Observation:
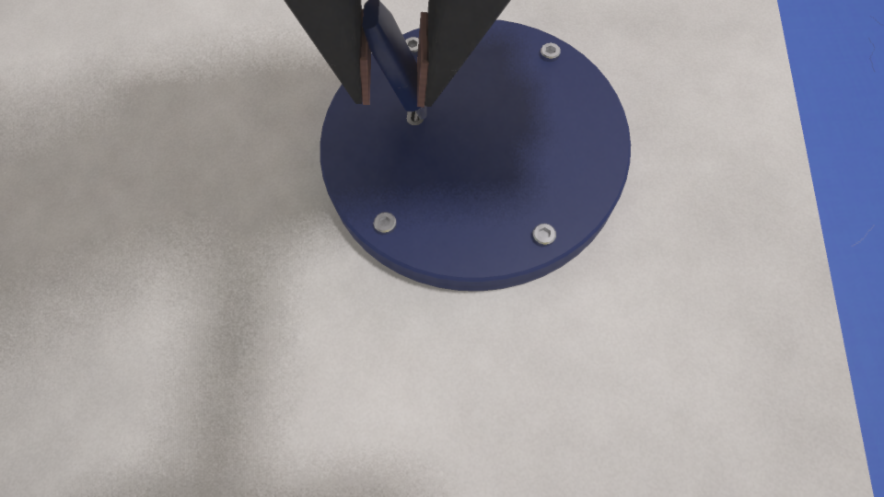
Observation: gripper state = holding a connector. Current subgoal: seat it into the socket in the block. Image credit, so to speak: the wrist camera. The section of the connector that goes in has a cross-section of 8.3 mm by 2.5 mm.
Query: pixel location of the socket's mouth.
(416, 110)

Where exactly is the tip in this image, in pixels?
(423, 108)

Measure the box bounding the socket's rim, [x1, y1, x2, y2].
[410, 98, 422, 121]

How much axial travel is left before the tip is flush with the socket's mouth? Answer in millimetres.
1 mm

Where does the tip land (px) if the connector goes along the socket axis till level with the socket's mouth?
(423, 111)

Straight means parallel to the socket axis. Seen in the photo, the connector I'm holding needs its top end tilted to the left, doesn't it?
No

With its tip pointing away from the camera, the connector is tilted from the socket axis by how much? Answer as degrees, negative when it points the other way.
-5

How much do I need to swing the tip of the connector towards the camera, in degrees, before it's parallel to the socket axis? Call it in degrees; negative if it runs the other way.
-5

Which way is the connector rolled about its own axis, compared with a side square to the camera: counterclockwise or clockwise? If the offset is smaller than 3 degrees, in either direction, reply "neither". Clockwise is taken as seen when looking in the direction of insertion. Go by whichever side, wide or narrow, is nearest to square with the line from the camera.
clockwise

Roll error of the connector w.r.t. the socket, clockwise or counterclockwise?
counterclockwise

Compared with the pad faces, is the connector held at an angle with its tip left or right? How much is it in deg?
right, 23 degrees

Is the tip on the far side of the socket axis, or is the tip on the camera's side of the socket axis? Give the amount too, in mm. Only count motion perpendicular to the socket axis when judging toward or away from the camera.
camera's side, 1 mm

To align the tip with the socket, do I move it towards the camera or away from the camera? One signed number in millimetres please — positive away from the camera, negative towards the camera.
1
